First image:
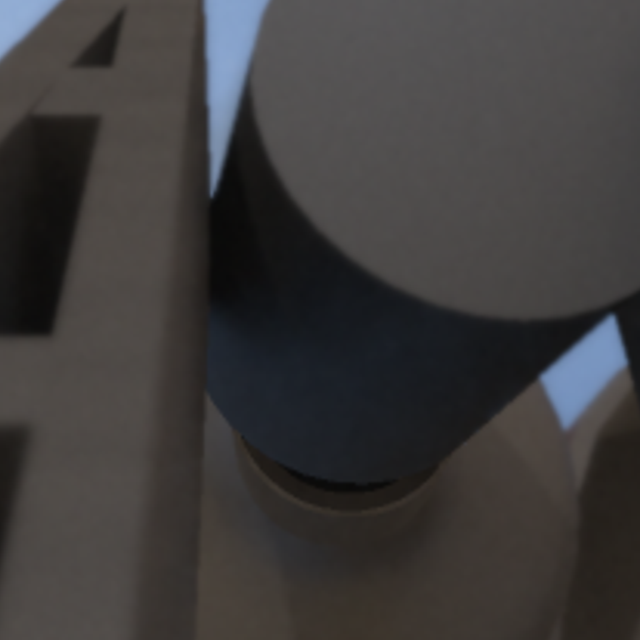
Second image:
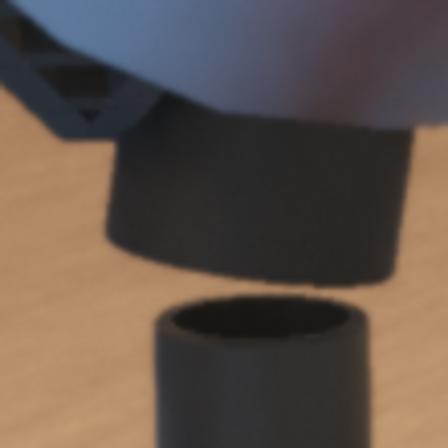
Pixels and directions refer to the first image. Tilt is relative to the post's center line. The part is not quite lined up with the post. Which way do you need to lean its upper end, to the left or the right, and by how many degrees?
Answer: To the left, 9°
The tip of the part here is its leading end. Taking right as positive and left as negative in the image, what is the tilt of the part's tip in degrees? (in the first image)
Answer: -9°
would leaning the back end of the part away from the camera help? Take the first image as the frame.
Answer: no
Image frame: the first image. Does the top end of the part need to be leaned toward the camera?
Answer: Yes
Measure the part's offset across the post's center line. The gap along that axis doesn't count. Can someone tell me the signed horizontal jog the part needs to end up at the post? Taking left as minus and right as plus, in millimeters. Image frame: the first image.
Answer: +0.8 mm
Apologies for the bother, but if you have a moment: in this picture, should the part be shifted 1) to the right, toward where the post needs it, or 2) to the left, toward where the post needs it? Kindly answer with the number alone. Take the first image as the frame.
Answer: 1
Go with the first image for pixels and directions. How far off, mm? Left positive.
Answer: 0.8 mm
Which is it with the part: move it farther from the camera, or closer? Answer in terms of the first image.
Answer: Move it closer to the camera, 3.8 mm.
